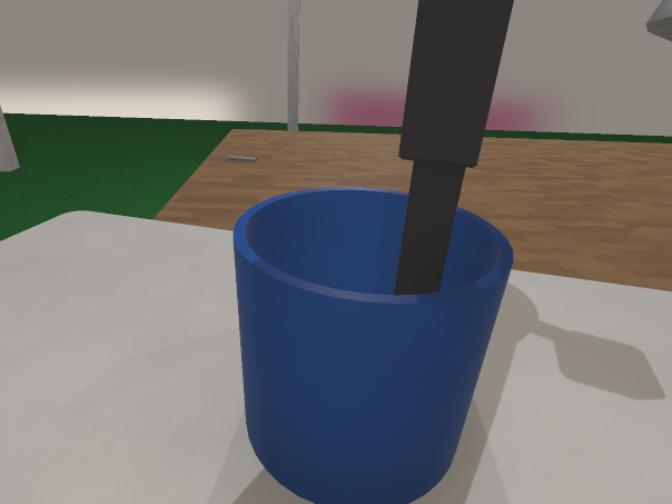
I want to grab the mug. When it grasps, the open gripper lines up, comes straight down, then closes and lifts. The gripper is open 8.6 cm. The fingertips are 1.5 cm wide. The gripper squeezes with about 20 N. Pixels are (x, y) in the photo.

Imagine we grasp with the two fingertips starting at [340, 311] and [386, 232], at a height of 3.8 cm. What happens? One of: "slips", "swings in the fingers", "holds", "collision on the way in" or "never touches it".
holds
